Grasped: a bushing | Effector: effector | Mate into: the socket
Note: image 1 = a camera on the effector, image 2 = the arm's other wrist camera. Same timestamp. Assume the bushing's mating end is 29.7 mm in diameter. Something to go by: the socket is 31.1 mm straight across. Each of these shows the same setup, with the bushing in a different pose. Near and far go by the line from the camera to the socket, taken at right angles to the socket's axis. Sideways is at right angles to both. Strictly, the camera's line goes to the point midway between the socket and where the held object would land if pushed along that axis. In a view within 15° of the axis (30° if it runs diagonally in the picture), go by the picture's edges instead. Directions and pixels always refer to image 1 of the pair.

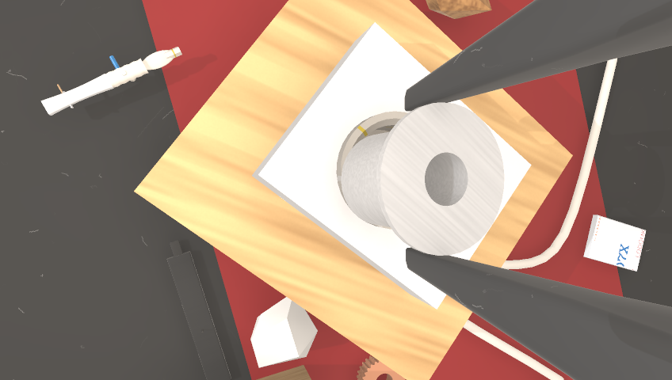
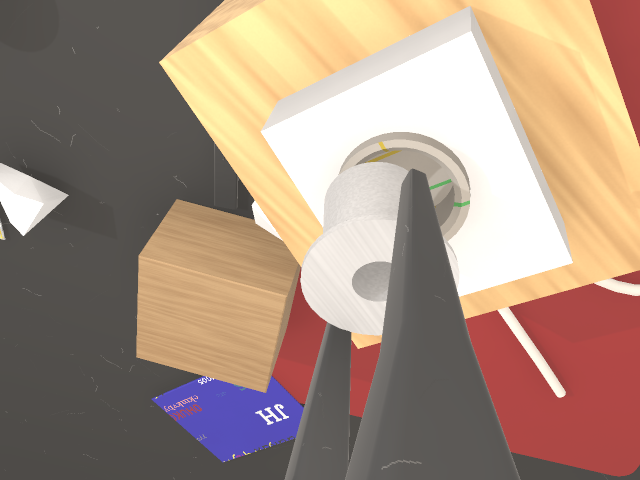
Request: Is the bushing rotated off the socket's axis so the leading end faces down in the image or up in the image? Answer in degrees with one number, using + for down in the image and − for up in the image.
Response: 0
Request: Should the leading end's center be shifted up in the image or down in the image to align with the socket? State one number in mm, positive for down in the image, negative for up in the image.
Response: -2.9
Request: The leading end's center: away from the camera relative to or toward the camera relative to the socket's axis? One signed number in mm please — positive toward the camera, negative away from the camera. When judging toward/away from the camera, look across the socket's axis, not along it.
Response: 6.8
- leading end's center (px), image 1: [382, 179]
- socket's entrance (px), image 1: [397, 170]
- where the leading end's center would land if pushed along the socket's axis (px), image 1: [378, 179]
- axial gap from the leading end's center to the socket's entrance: 3.2 mm

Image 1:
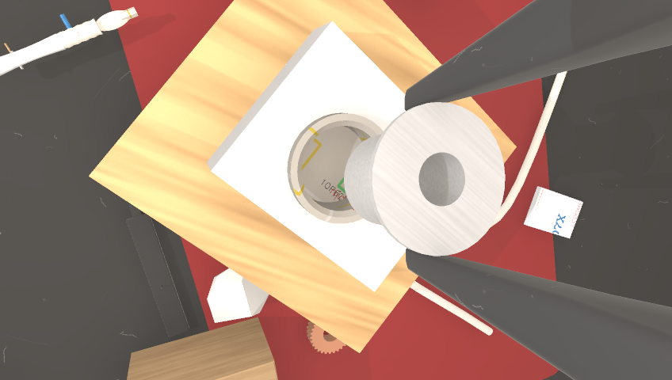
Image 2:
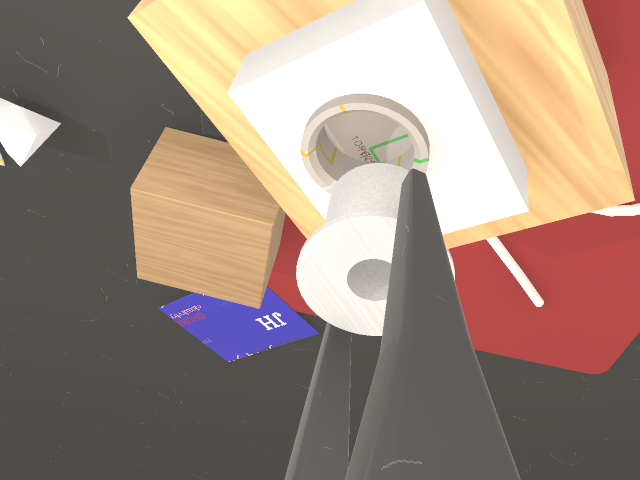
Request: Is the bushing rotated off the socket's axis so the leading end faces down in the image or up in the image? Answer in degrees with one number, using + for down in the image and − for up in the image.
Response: 10
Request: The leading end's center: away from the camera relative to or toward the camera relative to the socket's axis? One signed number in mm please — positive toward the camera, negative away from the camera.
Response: -7.8
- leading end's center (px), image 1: [386, 179]
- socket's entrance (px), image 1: [345, 169]
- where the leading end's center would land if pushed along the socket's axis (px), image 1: [365, 171]
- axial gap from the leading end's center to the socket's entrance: 17.4 mm

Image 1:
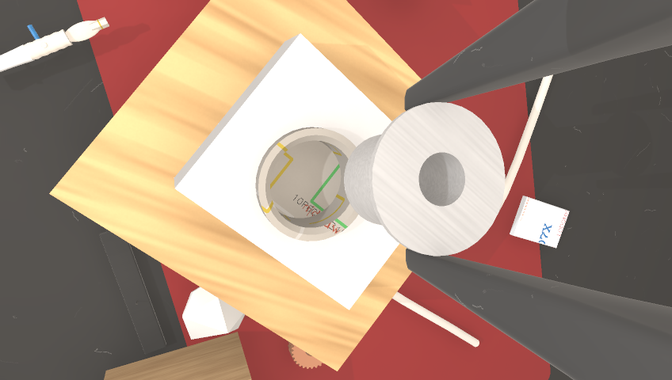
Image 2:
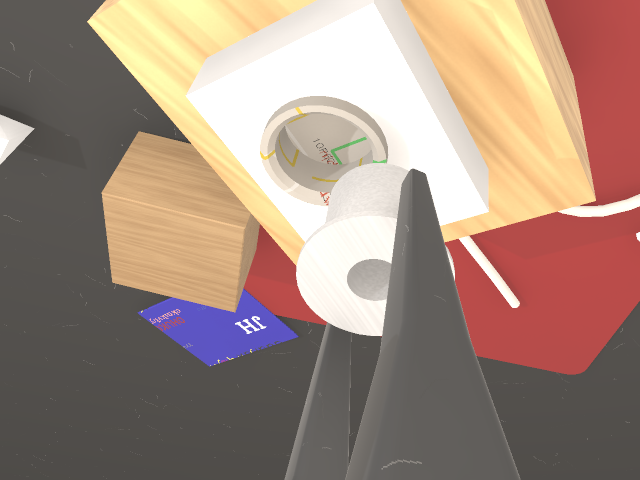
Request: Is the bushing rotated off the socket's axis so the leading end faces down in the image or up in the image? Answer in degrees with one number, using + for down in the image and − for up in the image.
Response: 9
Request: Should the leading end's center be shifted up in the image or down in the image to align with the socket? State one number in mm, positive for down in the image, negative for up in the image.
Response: 11.5
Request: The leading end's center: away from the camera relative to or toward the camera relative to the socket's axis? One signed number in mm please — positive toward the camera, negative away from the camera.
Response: -16.0
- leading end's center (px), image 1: [386, 179]
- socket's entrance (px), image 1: [315, 185]
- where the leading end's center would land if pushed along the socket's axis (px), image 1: [367, 173]
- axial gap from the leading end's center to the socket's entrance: 15.4 mm

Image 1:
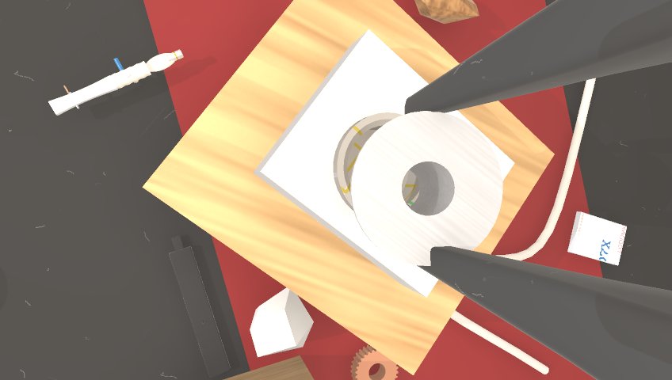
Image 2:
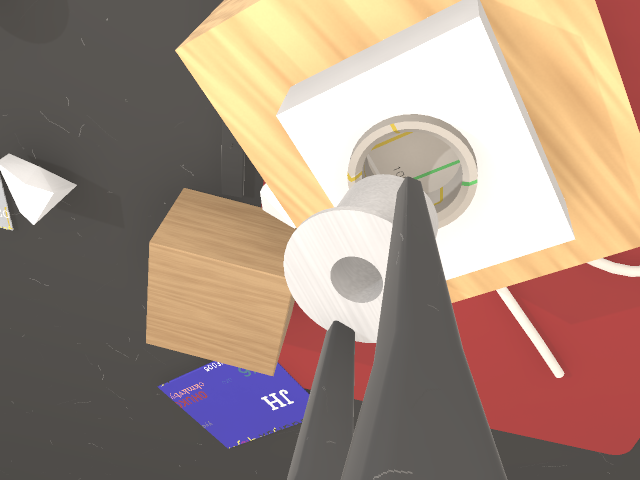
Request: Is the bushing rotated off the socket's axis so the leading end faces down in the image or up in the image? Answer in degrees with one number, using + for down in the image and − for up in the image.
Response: 1
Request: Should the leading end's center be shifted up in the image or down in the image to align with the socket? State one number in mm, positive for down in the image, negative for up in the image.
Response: -7.2
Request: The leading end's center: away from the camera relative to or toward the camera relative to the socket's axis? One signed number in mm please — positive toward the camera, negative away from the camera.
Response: 3.2
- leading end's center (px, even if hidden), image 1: [398, 188]
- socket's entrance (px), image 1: [389, 167]
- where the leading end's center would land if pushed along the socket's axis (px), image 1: [381, 187]
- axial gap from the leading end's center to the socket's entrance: 14.6 mm

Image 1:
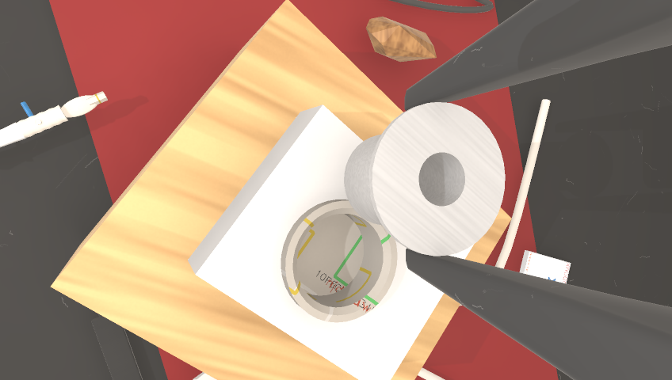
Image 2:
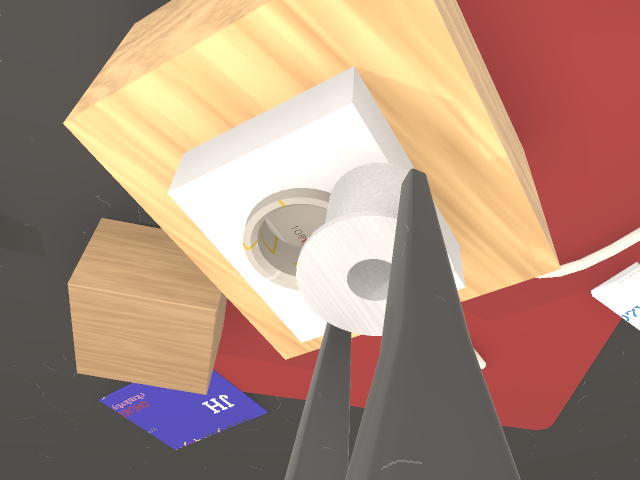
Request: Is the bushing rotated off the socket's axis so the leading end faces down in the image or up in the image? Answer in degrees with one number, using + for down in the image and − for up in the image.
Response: 1
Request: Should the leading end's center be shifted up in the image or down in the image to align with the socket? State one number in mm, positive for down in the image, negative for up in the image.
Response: 29.2
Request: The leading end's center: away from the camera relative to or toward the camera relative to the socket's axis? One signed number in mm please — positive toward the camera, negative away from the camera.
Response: -6.4
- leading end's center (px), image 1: [386, 179]
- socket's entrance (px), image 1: [344, 261]
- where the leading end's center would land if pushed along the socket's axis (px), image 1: [382, 179]
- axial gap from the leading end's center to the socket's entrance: 2.6 mm
